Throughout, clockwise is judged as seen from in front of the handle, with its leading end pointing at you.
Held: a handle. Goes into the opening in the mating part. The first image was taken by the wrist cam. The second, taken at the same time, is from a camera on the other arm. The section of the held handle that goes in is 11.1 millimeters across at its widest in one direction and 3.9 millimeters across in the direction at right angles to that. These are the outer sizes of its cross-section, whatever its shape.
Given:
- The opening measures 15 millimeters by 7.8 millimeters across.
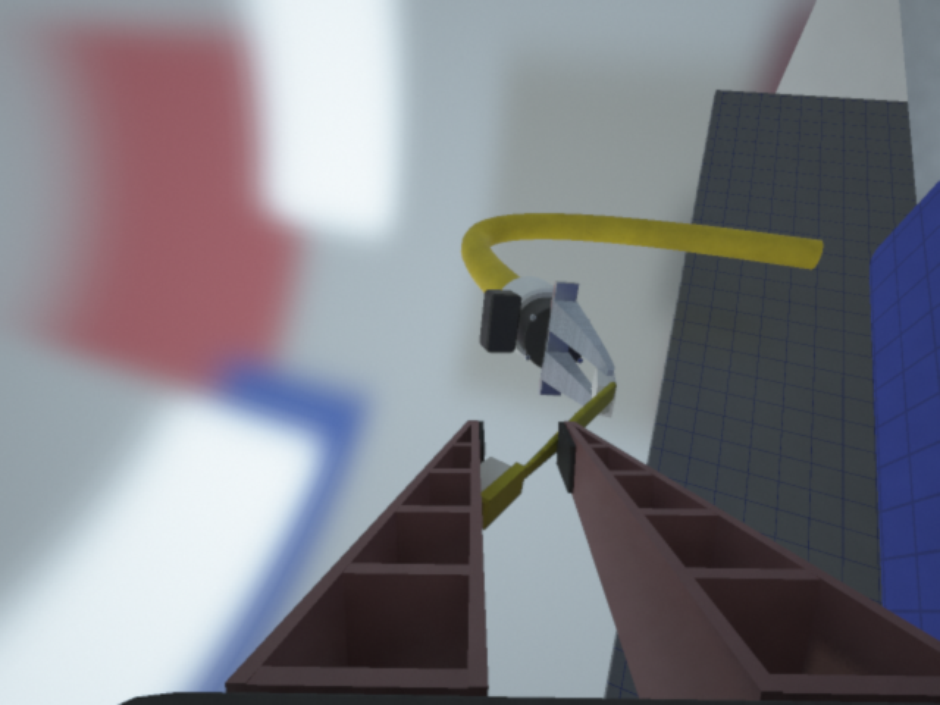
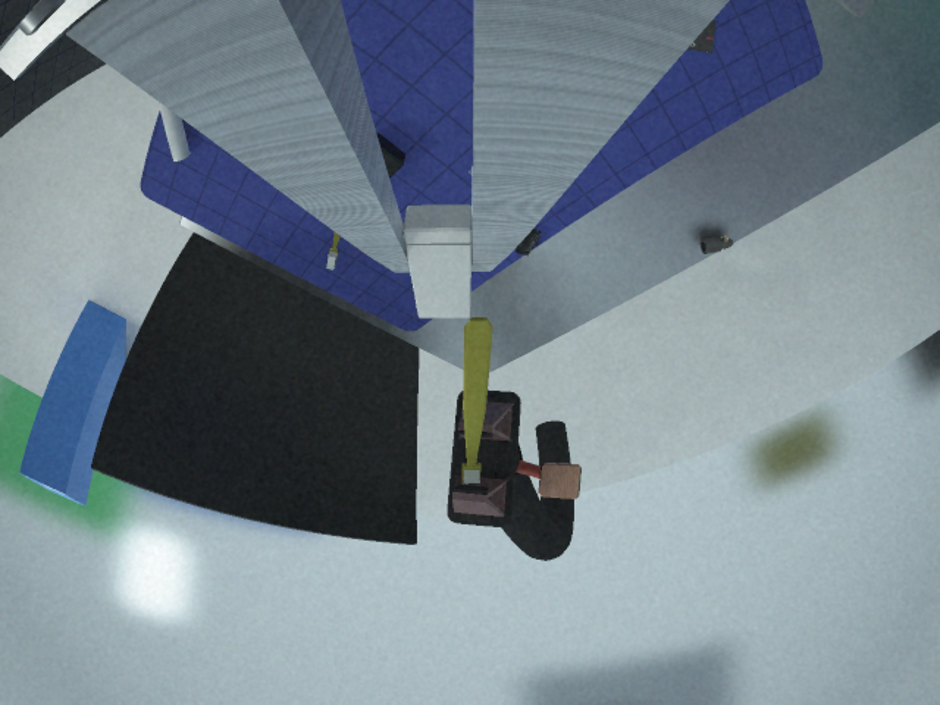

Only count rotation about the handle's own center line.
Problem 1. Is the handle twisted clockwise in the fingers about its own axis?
No
